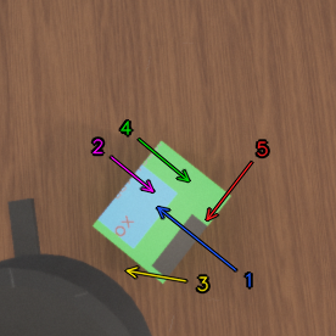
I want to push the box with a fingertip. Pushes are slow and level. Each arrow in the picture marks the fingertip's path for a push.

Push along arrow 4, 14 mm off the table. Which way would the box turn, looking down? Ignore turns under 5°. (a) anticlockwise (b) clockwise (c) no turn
b
